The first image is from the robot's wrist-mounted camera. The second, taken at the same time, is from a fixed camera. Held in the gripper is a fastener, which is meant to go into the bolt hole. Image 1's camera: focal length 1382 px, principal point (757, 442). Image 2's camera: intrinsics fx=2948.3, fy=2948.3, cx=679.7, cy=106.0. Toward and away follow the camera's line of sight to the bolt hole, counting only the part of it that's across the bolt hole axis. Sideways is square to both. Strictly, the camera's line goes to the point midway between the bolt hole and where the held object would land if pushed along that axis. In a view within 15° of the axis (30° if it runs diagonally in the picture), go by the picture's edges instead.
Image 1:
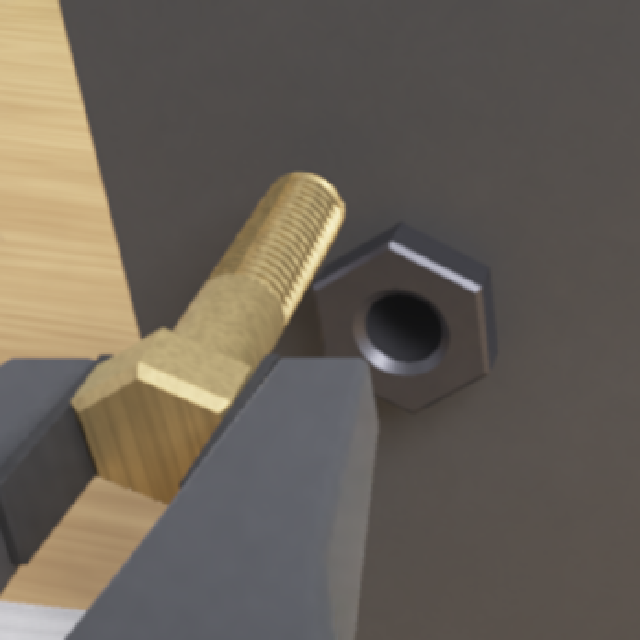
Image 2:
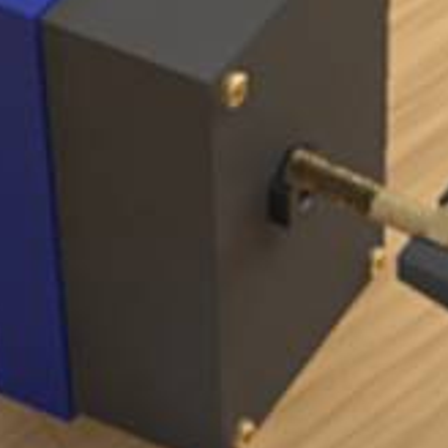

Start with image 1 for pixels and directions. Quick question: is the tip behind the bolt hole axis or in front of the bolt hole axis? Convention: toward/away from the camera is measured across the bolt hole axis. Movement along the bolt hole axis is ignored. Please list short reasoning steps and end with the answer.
Image 1: tip at (307, 206), bolt hole at (401, 332)
Image 2: tip at (293, 164), bolt hole at (309, 189)
Let g be the gap along the axis, d the offset away from image 1's camera, and s the offset to the right in image 1
s ≈ -11.2 mm
In image 1 it looks -5.6 mm out along the axis: 0.5 g + 0.86 d + 0.08 s = -5.6
In image 2 it looks -4.0 mm out along the axis: 0.94 g + 0.08 d + 0.34 s = -4.0
Solving: g = 0.3 mm, d = -5.6 mm
Final answer: In front
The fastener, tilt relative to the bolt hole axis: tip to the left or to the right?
Left
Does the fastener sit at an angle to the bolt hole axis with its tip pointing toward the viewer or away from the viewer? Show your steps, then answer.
Tip at (307, 206)
30 mm back along its center line: (171, 424)
If it were straight, that would be at (165, 391)
The difference has a component of 26.8 px away from the viewer
At about 13.7 px/mm, that's 26.8 / 13.7 = 2.0 mm
Its back end leans asin(2.0 / 30) = 4° that way, so its tip points toward the viewer
Final answer: Toward
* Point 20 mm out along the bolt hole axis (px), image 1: (338, 460)
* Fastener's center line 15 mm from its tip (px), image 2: (370, 199)
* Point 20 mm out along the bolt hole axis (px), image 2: (410, 228)
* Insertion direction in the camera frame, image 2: [-0.91, -0.33, 0.25]
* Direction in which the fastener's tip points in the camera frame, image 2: [-0.90, -0.39, 0.20]
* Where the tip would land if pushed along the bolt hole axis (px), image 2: (291, 164)
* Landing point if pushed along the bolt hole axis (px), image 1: (308, 204)
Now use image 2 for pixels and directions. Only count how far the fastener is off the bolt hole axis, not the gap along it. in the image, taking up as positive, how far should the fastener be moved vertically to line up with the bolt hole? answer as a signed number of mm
-3.0 mm
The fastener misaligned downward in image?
No
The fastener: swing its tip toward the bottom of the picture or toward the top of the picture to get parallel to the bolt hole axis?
Down
